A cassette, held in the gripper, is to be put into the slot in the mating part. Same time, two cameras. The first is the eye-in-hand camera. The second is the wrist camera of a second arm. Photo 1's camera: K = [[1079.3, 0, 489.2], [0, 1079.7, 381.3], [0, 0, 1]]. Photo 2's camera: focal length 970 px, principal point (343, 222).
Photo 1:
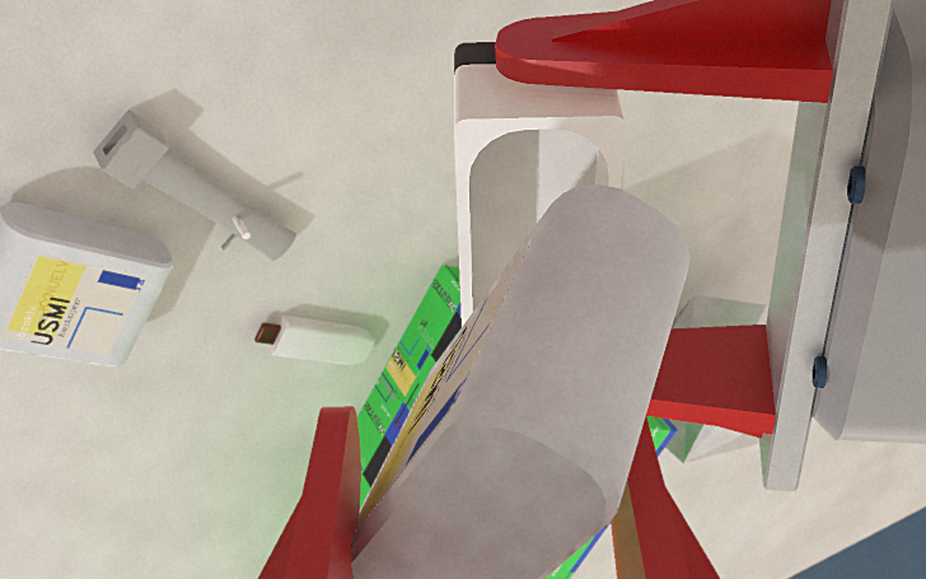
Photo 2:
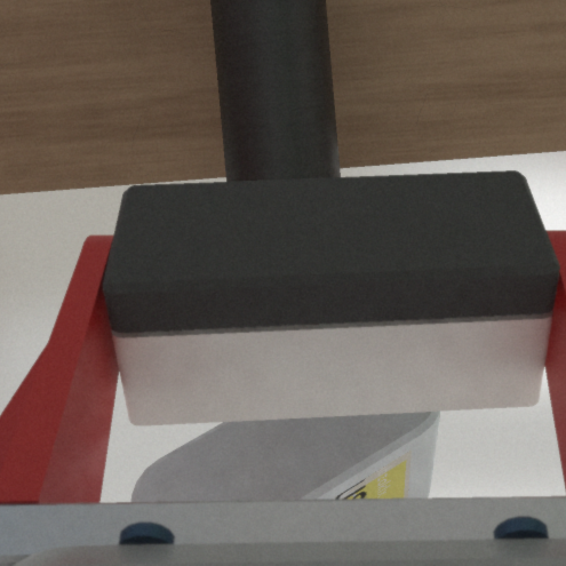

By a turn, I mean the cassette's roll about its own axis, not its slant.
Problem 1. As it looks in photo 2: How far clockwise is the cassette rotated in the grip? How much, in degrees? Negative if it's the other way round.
-28
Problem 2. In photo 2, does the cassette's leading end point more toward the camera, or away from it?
Toward
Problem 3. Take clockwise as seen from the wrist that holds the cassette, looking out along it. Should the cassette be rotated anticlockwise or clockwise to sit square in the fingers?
Anticlockwise
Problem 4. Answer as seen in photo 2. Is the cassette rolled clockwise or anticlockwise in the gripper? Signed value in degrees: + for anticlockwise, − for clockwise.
28
